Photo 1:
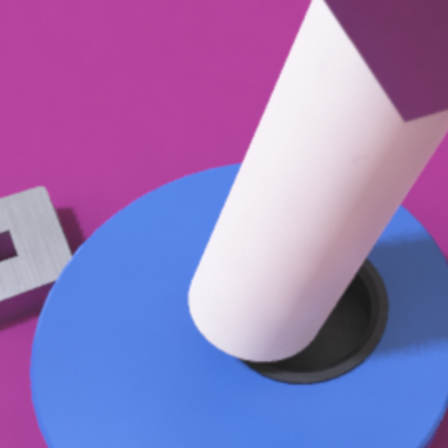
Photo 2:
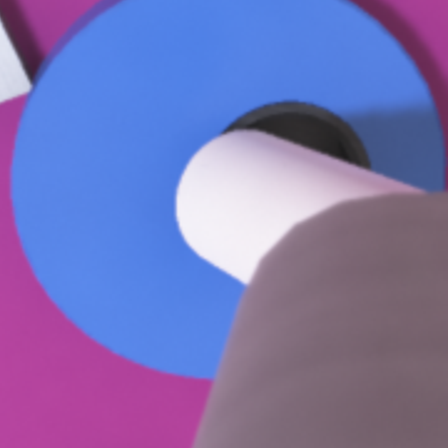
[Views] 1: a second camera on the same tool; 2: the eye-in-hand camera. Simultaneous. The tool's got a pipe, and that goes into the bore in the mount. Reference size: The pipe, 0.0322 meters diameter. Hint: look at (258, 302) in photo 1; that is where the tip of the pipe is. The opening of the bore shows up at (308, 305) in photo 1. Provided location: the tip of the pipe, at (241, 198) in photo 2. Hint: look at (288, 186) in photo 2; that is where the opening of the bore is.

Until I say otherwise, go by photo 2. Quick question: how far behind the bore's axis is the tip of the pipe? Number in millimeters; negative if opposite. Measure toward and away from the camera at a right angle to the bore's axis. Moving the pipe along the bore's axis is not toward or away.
-4.1
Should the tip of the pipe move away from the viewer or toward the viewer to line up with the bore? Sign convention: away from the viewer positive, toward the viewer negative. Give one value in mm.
+4.1
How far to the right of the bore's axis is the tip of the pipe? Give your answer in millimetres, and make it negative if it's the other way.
-11.2
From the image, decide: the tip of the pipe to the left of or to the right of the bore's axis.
left
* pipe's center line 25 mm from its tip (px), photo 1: (291, 240)
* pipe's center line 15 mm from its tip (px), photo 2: (273, 213)
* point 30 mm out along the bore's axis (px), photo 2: (312, 232)
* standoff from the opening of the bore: 5.8 mm
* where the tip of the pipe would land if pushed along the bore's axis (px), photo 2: (238, 190)
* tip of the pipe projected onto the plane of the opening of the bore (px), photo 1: (259, 313)
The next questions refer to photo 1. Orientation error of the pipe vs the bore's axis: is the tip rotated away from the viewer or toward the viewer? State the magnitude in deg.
6° toward
